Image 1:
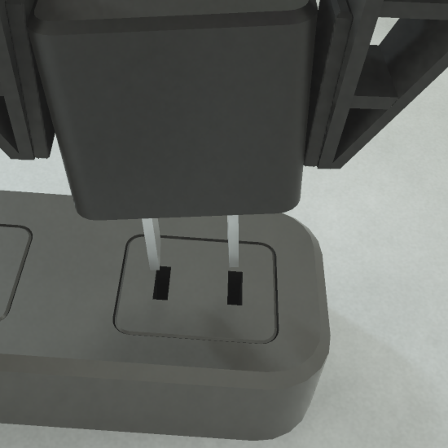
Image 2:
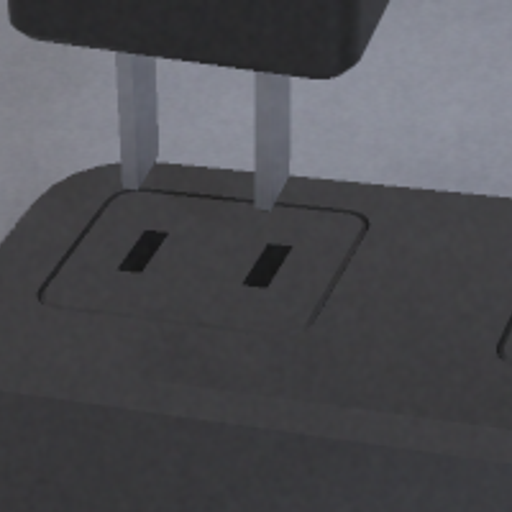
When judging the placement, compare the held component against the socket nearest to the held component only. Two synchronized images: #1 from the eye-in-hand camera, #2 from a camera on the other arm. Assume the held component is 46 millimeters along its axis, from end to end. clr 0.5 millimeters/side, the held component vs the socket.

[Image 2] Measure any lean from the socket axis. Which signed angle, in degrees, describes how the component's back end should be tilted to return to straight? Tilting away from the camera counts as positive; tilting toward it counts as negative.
+3.0°

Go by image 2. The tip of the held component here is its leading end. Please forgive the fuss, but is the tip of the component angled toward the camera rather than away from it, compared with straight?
No

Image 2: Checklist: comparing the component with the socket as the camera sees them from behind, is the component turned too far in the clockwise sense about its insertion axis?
No

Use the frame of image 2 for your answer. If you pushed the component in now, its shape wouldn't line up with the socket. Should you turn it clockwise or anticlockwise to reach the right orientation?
Turn it clockwise.

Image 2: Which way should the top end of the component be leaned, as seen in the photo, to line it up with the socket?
Left

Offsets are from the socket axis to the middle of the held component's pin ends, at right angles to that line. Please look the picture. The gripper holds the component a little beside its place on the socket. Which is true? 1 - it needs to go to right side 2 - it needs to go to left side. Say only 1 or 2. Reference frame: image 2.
2

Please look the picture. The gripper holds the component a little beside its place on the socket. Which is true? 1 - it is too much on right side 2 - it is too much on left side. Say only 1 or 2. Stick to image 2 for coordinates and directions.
1

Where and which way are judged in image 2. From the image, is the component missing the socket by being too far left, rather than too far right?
No
